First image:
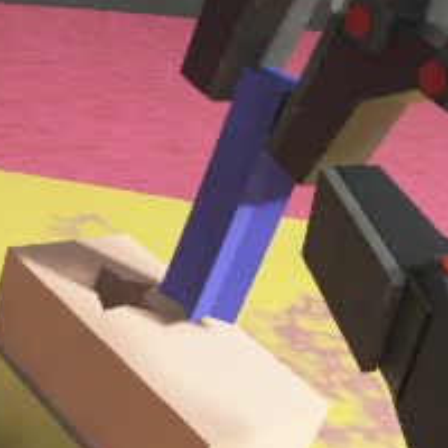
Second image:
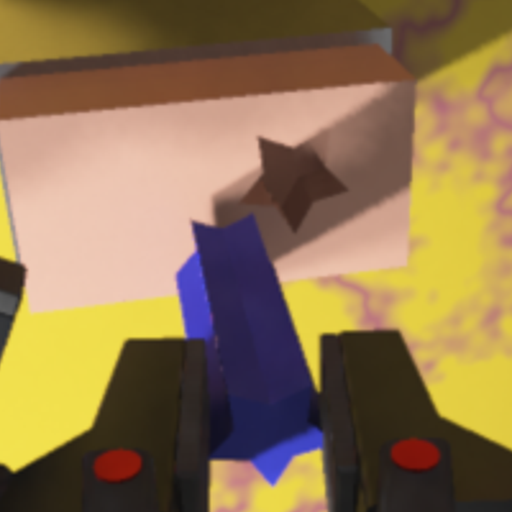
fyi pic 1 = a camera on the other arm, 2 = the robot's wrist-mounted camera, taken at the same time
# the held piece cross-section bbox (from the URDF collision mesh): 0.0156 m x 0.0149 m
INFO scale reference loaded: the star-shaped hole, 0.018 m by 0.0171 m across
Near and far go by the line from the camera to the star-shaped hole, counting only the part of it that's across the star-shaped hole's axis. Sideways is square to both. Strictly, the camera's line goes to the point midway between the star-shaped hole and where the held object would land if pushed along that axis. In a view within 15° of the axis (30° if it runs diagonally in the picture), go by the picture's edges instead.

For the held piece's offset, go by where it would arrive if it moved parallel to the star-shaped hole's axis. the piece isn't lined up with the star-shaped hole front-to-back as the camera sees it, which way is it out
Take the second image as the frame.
back, away from the camera

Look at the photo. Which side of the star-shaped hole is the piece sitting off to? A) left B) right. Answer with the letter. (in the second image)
A

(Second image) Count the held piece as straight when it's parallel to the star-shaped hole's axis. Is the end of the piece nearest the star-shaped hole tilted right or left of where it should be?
right

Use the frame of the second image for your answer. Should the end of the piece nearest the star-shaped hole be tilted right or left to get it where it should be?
left
